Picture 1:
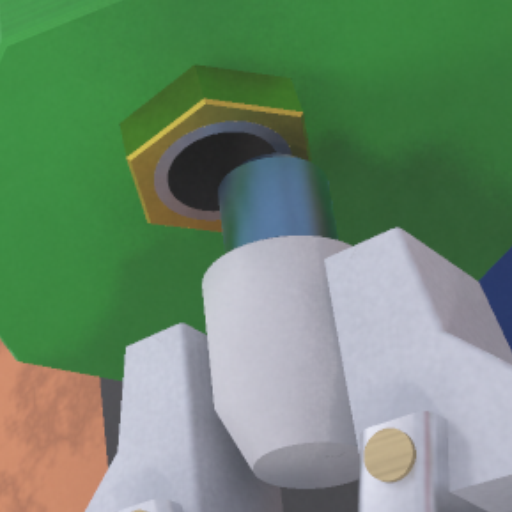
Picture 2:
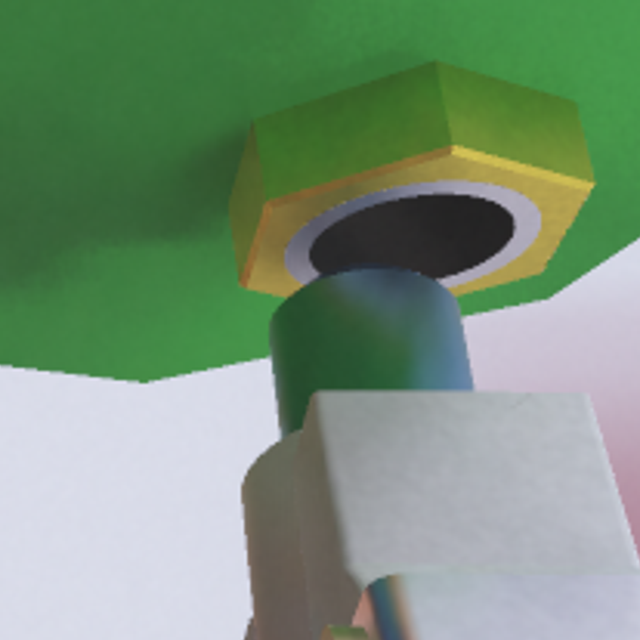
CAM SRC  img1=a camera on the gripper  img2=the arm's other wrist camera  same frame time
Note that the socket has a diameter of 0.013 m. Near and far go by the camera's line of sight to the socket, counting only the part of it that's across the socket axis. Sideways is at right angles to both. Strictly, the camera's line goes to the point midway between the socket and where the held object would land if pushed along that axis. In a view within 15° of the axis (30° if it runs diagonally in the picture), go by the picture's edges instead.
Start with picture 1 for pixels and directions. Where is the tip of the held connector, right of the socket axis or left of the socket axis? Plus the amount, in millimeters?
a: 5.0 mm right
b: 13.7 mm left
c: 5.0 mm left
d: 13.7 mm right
a
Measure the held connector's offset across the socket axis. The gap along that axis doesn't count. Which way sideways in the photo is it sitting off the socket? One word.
right
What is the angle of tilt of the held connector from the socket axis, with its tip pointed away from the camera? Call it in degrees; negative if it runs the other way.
-8
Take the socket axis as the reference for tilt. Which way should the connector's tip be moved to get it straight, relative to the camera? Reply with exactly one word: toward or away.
away
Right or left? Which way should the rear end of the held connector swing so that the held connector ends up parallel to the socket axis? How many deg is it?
Right, 7°
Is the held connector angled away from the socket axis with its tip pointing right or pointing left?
Right
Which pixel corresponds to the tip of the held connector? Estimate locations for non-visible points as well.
(270, 175)
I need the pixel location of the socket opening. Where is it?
(222, 172)
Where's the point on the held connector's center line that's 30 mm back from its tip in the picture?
(306, 417)
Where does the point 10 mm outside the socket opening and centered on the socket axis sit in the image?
(240, 235)
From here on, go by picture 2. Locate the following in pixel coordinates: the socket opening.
(411, 242)
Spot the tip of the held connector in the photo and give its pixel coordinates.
(360, 302)
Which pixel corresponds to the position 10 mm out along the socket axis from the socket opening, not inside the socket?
(437, 383)
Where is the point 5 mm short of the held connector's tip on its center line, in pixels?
(369, 364)
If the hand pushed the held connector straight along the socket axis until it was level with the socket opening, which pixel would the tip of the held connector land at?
(355, 273)
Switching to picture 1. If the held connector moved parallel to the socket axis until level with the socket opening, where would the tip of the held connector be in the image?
(266, 163)
